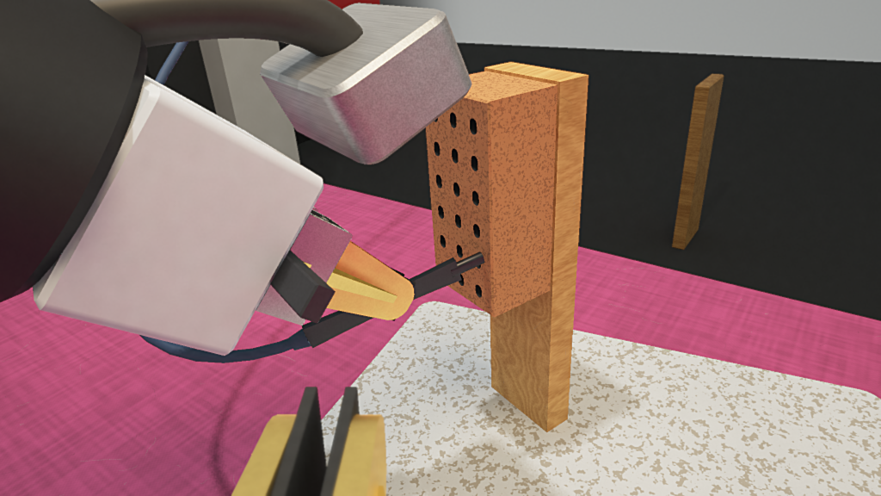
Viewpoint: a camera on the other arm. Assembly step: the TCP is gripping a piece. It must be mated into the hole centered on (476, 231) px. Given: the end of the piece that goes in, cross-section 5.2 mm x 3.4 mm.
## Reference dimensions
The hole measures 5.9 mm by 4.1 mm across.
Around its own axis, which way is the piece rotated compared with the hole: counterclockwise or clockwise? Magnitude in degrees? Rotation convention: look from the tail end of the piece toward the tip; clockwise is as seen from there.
Can't tell exactly from this view: somewhere between 21° clockwise and 11° counterclockwise. I'd look again from closer, or from another side.
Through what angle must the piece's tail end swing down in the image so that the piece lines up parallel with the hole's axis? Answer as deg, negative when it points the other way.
-3
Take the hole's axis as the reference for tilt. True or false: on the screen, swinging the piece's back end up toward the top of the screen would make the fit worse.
False
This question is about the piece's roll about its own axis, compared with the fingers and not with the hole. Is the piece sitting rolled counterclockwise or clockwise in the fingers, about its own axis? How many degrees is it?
Hard to tell from this view: somewhere between 5° clockwise and 27° counterclockwise. I'd look again from closer, or from another side.
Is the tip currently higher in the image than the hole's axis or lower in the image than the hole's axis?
lower
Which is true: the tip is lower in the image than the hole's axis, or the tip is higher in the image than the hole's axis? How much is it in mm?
10 mm lower
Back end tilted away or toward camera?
away
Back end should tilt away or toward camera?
toward
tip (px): (482, 257)
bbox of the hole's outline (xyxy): [473, 223, 480, 238]
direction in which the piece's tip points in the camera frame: [0.90, -0.40, 0.16]
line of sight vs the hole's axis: 57°
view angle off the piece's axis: 77°
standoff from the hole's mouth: 1 mm
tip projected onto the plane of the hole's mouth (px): (485, 256)
